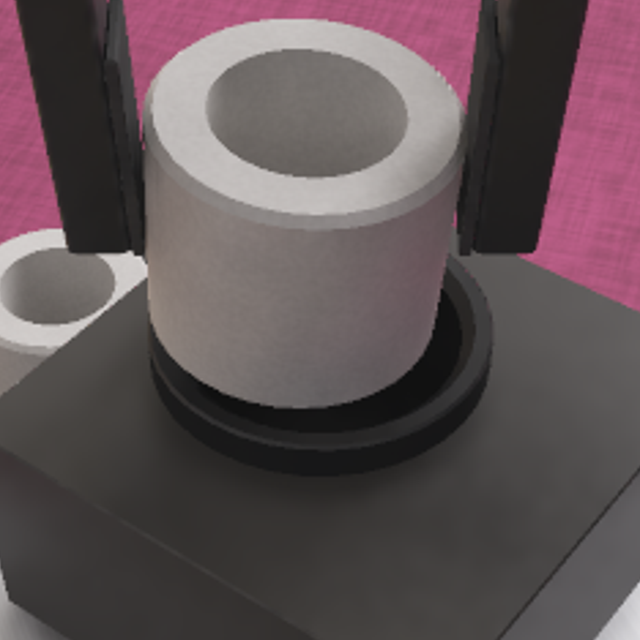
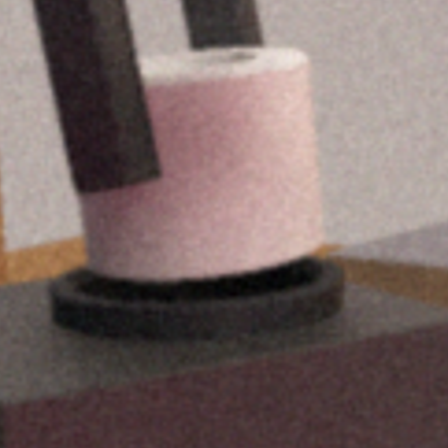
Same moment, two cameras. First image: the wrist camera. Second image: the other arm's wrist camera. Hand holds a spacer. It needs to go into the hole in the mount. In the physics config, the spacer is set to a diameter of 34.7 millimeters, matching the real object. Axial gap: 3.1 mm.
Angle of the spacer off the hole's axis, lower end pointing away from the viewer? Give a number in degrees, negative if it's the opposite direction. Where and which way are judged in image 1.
2

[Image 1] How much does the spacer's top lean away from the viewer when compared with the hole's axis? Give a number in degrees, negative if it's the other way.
-2

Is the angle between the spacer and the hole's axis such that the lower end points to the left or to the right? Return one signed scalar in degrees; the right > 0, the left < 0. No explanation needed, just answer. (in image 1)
-4

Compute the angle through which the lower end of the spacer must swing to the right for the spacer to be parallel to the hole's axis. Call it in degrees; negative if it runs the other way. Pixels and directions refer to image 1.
4
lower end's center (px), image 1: x=292, y=301
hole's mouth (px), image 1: x=320, y=321
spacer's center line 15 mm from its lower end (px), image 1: x=300, y=201
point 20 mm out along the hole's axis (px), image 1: x=322, y=184
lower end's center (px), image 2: x=205, y=248
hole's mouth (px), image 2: x=197, y=274
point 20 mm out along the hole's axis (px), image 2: x=189, y=135
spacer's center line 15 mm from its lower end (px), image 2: x=194, y=146
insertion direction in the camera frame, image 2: [0.03, 0.97, 0.25]
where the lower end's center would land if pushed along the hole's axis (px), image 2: x=206, y=270
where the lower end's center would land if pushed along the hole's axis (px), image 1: x=292, y=321

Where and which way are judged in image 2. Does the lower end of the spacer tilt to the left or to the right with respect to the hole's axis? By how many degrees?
4° right

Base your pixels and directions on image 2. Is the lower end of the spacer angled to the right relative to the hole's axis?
yes
